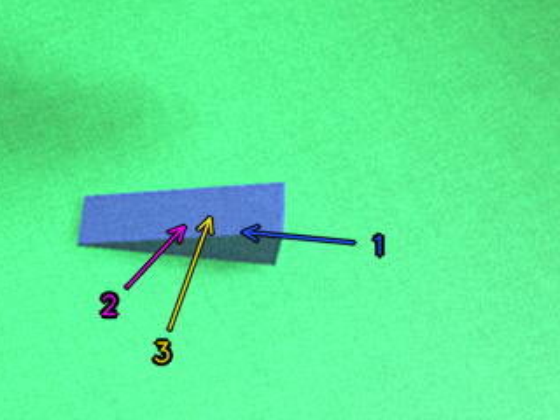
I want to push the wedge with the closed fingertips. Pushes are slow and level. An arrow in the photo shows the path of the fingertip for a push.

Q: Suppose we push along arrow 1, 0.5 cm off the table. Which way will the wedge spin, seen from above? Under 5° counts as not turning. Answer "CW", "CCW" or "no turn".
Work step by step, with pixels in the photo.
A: The push goes from (353, 242) to (243, 232).
In the photo, it goes mostly left.
The center of mass is at (207, 222). Projected to the push's height, it's at (206, 229).
The push's line passes through the center of mass.
Pushing left, through the center of mass, slides it with almost no turn.
Answer: no turn
